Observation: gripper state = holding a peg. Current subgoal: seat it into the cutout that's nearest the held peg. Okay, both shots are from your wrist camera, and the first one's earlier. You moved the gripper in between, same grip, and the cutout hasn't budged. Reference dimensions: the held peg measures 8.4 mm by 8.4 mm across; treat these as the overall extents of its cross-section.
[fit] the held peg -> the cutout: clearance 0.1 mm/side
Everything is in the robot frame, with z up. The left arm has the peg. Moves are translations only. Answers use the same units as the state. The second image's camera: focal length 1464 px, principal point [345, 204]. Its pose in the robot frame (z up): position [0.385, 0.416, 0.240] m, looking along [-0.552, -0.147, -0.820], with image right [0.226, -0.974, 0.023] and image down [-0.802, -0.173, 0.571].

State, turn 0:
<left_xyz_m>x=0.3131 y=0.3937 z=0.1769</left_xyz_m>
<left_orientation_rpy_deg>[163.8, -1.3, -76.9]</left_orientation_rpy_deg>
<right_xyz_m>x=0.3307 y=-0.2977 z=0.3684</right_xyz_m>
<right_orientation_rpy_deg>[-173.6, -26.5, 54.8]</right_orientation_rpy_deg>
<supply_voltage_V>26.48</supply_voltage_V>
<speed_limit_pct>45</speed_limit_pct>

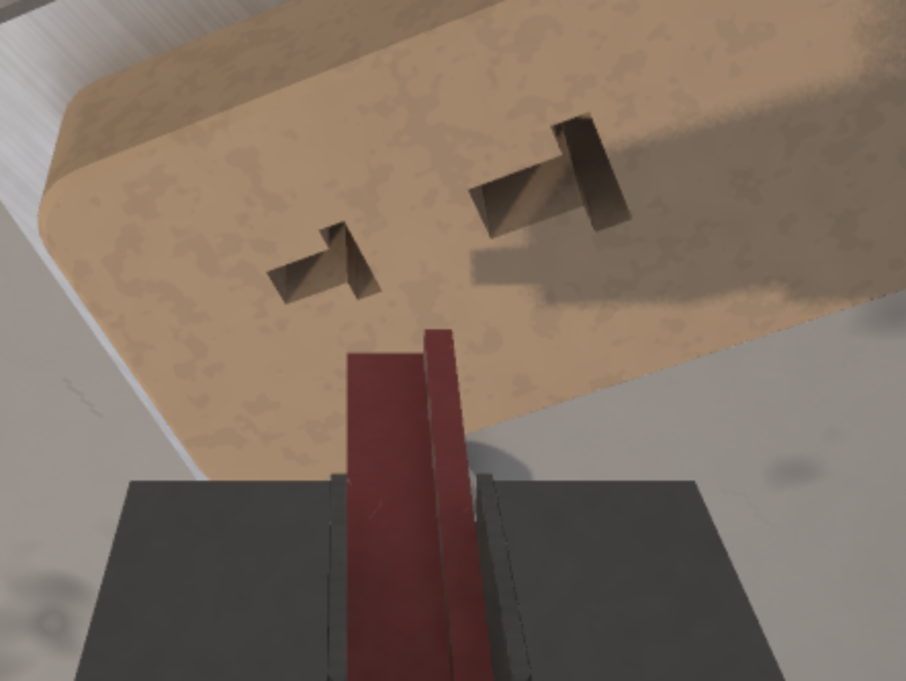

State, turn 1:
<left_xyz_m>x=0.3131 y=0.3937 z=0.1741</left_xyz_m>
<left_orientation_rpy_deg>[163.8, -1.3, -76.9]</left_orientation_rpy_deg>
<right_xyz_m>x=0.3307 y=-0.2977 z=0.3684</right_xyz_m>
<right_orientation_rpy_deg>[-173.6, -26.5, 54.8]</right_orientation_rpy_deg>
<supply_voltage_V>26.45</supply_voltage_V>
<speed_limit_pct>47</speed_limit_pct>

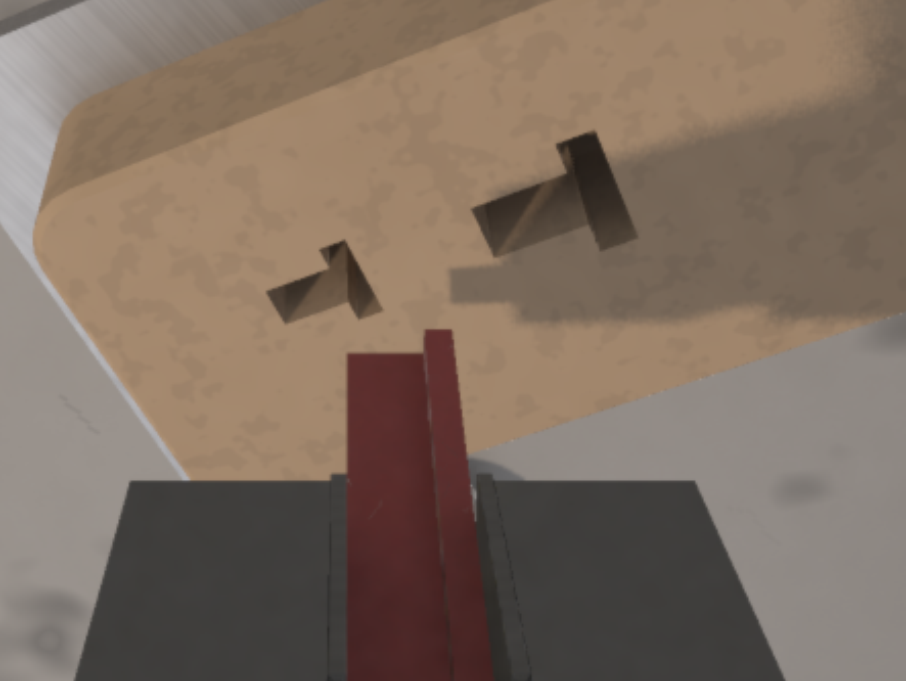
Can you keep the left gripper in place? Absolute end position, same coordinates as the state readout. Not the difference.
x=0.3131 y=0.3937 z=0.1741
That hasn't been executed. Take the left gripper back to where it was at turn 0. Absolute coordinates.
x=0.3131 y=0.3937 z=0.1769
